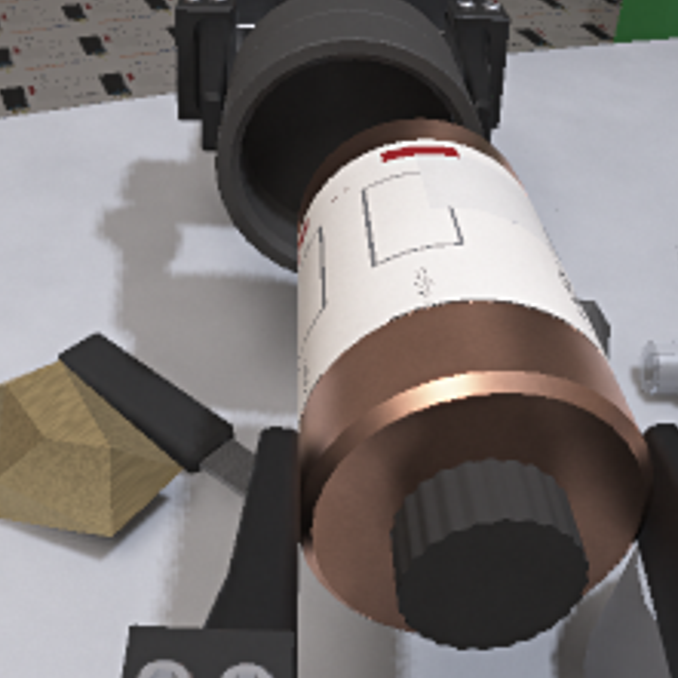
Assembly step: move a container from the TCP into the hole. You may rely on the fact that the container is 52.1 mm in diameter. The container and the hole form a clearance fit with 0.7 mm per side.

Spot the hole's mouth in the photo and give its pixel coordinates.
(351, 168)
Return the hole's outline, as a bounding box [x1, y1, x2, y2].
[239, 62, 462, 263]
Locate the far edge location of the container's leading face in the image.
(424, 312)
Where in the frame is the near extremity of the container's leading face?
(398, 125)
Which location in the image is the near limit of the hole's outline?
(333, 63)
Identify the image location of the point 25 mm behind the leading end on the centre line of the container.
(425, 276)
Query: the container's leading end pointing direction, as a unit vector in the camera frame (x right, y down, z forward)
[0.00, -0.44, 0.90]
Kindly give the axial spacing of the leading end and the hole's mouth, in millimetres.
15.5 mm
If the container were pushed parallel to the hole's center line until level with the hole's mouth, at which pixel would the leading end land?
(406, 192)
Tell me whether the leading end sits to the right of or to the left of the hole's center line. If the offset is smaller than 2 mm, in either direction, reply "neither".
right
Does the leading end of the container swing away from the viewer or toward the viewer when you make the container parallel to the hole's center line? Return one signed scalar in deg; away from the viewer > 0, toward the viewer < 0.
-3
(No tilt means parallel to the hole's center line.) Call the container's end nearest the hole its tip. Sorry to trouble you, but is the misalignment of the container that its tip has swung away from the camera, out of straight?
Yes
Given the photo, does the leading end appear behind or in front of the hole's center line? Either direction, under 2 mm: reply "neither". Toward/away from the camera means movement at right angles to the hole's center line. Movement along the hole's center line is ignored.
behind
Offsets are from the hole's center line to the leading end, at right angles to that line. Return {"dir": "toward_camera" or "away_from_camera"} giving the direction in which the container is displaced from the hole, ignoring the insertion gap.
{"dir": "away_from_camera"}
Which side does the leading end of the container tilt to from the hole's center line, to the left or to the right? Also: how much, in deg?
left, 1°
